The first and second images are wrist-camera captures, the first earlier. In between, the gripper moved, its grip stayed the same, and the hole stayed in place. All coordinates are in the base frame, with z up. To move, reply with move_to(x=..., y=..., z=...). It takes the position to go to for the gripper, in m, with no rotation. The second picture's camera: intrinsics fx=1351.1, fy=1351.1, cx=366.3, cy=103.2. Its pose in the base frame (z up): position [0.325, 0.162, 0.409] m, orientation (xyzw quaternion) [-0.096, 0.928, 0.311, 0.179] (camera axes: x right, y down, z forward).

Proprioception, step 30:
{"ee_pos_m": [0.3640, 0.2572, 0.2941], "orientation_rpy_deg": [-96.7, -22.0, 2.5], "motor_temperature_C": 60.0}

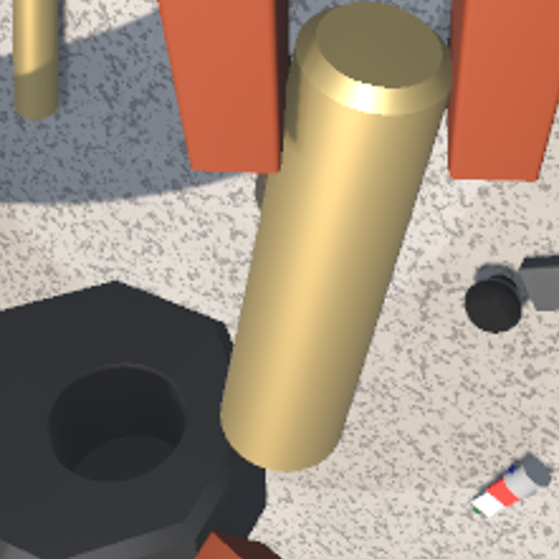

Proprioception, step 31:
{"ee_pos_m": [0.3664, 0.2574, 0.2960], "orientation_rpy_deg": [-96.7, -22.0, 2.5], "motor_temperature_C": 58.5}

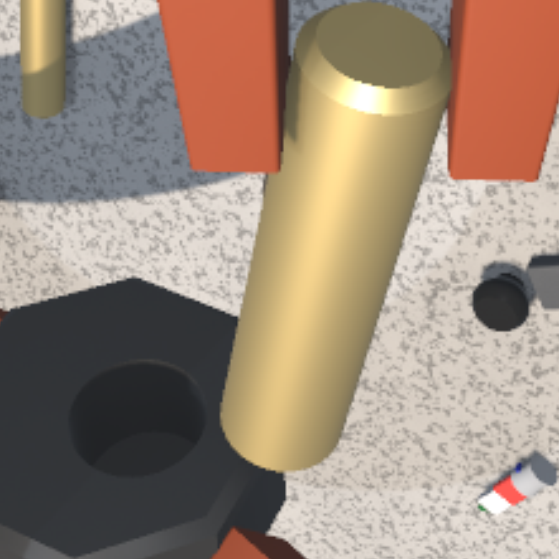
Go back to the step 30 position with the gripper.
move_to(x=0.3640, y=0.2572, z=0.2941)
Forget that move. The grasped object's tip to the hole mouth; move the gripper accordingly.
move_to(x=0.3867, y=0.2594, z=0.3025)
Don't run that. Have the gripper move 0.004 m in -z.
move_to(x=0.3664, y=0.2574, z=0.2920)
